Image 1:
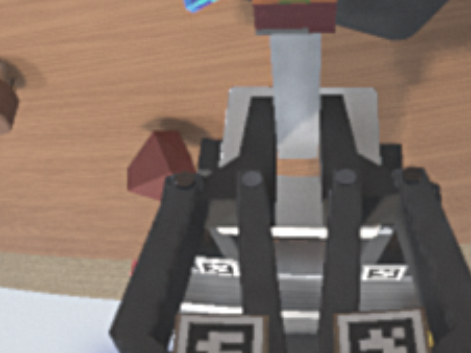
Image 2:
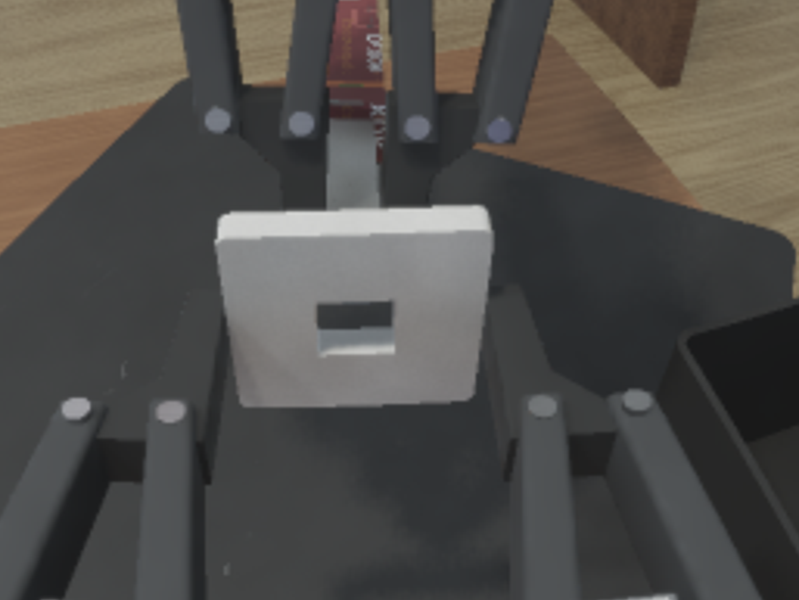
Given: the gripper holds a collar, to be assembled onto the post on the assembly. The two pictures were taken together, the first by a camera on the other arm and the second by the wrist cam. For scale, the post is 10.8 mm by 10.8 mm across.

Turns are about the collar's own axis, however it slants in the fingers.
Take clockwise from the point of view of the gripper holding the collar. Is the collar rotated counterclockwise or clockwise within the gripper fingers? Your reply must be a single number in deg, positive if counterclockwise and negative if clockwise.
-0.1
